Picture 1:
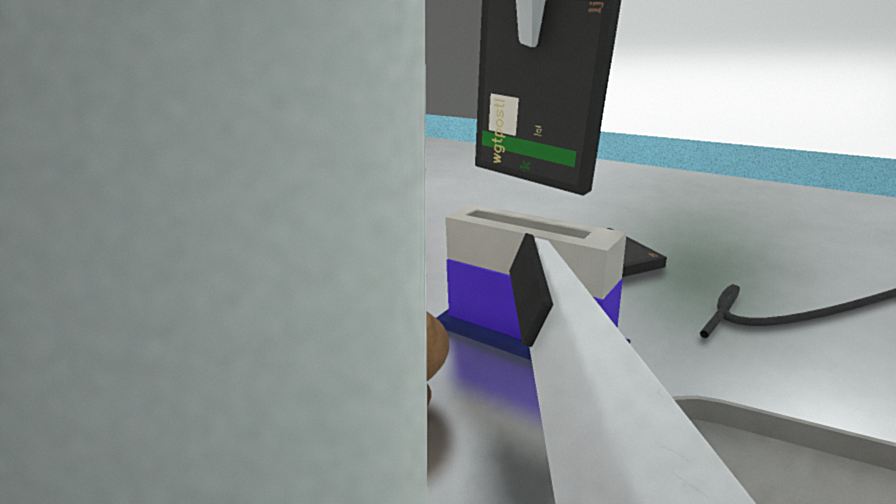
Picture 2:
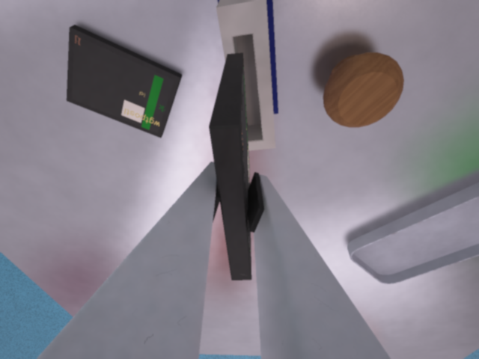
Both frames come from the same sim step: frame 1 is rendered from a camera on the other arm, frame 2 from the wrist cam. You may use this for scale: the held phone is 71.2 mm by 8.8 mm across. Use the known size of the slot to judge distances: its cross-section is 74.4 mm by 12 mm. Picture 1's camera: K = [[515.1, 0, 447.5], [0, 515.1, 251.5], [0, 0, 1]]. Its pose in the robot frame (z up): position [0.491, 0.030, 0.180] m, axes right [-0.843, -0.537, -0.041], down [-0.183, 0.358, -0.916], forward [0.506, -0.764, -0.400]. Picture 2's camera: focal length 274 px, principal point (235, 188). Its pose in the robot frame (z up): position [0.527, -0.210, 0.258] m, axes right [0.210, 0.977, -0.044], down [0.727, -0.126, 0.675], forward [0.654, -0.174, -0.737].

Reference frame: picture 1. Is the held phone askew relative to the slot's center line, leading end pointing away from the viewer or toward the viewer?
Away
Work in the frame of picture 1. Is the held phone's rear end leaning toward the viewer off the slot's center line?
Yes
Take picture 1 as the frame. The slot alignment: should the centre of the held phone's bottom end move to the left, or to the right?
Left
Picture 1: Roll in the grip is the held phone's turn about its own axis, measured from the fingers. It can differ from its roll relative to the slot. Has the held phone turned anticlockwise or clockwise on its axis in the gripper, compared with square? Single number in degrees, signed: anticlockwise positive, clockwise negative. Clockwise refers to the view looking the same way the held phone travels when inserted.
21
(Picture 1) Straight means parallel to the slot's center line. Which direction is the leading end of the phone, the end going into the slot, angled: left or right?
left
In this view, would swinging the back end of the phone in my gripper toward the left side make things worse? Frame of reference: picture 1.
No
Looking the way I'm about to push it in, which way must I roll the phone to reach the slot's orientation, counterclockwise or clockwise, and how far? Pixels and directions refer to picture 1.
Counterclockwise, 4°.
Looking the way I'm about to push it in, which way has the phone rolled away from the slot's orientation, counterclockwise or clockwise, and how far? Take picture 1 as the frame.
Clockwise, 4°.
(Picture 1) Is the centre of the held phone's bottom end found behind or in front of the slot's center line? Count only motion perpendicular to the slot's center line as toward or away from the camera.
Behind
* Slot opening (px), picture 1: (525, 222)
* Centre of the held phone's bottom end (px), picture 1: (529, 178)
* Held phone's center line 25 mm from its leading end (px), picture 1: (533, 134)
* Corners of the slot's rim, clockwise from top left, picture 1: (465, 214), (476, 209), (592, 230), (583, 238)
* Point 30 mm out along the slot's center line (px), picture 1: (526, 171)
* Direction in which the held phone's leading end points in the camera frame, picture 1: [-0.02, 0.88, 0.47]
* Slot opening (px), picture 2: (249, 95)
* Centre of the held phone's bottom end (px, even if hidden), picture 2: (239, 114)
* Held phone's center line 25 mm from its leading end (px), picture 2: (238, 132)
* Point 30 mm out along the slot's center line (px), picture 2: (249, 116)
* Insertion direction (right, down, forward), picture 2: [0.04, -0.67, 0.74]
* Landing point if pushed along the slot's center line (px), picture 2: (240, 98)
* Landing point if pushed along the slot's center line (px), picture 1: (528, 218)
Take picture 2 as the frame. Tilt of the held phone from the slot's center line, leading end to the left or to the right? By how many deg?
1° left
